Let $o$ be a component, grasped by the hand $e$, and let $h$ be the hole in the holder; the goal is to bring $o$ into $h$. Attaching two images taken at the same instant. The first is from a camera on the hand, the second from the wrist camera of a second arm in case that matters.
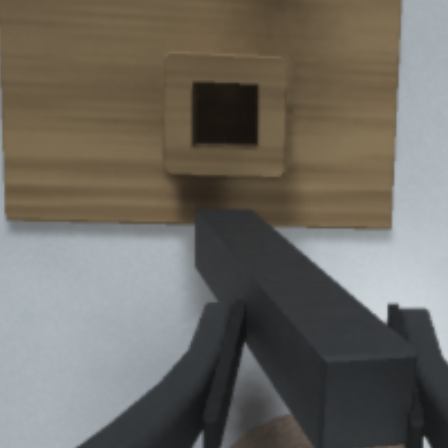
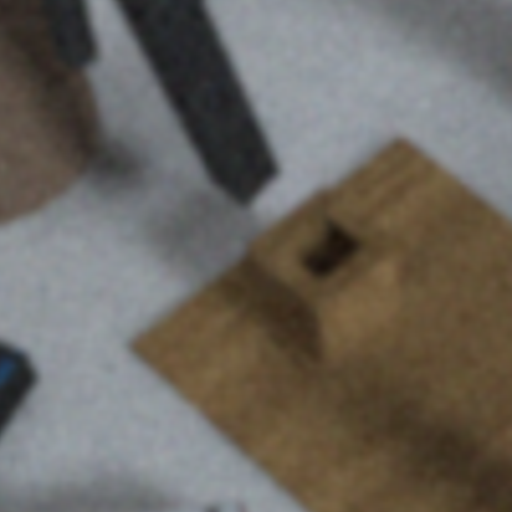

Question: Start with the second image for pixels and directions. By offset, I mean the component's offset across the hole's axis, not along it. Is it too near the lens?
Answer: No
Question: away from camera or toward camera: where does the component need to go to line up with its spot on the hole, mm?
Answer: toward camera, 17.1 mm
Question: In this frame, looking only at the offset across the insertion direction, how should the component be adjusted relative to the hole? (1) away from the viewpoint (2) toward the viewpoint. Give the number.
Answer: 2
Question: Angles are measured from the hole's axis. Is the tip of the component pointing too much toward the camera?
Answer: No
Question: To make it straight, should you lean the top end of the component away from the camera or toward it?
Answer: away
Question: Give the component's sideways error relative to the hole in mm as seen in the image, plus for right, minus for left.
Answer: -12.6 mm
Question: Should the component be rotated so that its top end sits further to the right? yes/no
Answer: yes
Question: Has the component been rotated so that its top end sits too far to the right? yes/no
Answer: no
